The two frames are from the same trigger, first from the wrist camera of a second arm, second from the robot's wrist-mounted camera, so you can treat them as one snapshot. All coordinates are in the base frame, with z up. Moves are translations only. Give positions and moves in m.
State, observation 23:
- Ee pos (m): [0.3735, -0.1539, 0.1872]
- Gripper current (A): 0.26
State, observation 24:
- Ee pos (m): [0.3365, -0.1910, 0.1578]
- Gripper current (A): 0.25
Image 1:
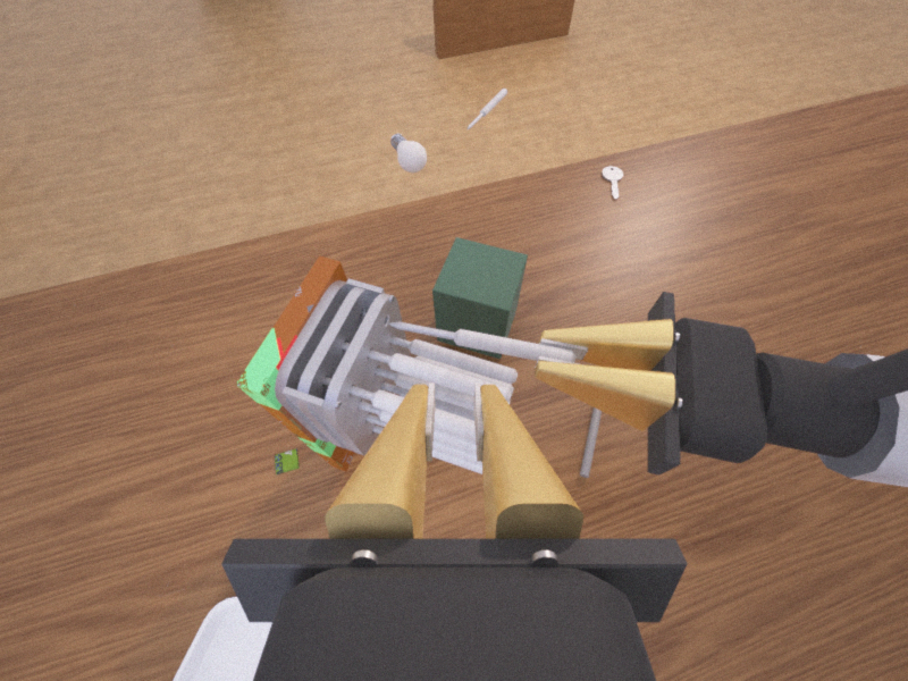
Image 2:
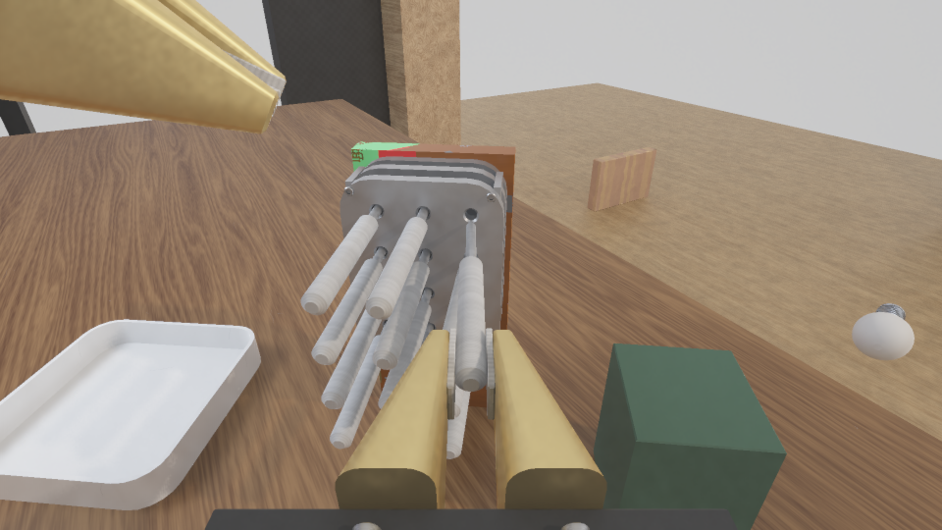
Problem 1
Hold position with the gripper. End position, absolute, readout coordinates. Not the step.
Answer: [0.3365, -0.1910, 0.1578]
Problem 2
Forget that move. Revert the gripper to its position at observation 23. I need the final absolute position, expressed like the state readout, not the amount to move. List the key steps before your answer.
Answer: Now at [0.3365, -0.1910, 0.1578]
Move by [0.0370, 0.0371, 0.0294]
x: 0.3365 + 0.0370 = 0.3735
y: -0.1910 + 0.0371 = -0.1539
z: 0.1578 + 0.0294 = 0.1872
=> [0.3735, -0.1539, 0.1872]
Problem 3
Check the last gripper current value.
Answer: 0.25 A
